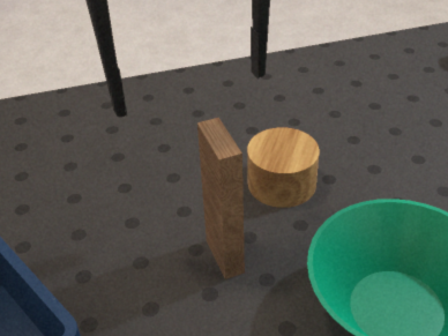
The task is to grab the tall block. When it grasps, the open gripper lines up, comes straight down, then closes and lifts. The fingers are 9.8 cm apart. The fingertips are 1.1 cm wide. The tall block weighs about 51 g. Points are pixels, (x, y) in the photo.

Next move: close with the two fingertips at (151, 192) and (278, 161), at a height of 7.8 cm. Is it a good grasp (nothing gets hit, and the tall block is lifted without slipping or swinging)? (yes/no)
yes
